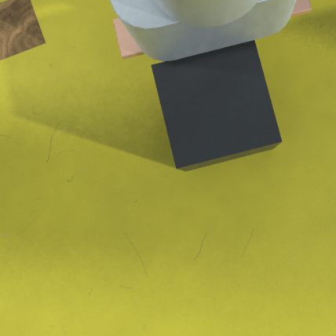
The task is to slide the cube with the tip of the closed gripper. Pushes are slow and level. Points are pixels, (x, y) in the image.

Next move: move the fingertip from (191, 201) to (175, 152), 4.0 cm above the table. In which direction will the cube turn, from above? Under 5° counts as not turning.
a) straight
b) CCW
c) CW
c
